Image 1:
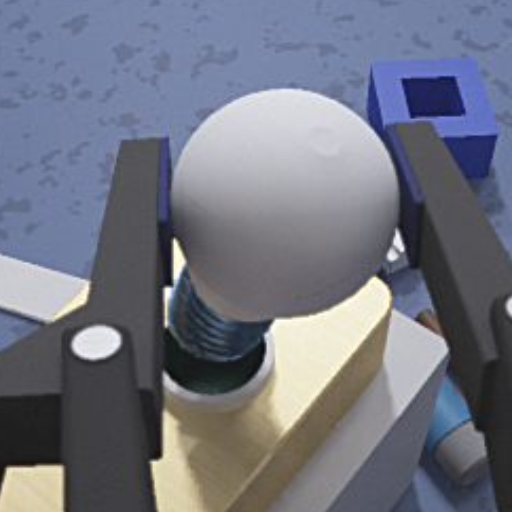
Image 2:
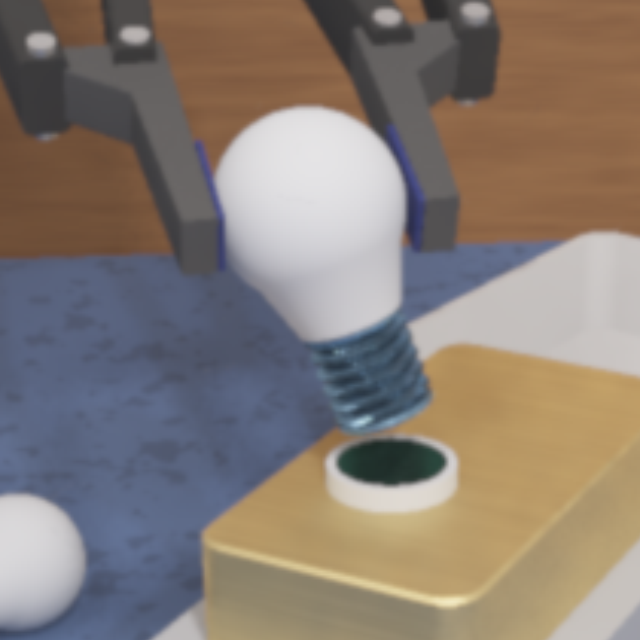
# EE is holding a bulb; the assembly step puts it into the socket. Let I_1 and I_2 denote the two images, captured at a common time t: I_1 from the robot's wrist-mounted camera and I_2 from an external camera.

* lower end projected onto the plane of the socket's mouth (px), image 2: [387, 463]
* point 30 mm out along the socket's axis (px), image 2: [390, 288]

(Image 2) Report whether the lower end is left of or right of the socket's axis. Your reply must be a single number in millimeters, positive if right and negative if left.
-1

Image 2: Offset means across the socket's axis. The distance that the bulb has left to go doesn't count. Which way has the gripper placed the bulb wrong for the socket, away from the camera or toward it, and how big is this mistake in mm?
Toward the camera, 1 mm.

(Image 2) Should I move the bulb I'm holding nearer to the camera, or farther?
I should move it farther.
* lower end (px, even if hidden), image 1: [214, 315]

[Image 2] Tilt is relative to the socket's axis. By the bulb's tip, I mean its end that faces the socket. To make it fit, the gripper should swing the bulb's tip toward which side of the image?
Left

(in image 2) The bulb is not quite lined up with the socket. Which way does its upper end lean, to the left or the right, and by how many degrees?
To the left, 19.2°
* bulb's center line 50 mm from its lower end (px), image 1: [322, 144]

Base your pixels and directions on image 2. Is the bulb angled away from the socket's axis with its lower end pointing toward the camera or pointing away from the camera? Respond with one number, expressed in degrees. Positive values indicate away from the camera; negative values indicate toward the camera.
-4.7

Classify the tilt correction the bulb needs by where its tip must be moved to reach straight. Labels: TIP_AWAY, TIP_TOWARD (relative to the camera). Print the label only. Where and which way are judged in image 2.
TIP_AWAY
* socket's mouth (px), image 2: [391, 462]
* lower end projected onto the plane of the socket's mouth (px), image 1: [217, 344]
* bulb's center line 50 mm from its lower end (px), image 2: [276, 121]
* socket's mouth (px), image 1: [212, 347]
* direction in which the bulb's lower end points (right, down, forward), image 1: [-0.32, 0.50, 0.80]
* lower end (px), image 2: [386, 413]
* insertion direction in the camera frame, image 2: [0.00, 0.89, 0.45]

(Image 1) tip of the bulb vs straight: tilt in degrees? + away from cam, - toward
+10.1°

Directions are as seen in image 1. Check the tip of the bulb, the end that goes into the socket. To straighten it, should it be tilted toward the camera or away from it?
Toward the camera

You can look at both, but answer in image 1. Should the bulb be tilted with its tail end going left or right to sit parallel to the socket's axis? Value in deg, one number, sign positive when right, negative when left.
-17.1

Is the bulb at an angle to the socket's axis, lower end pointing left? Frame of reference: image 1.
yes
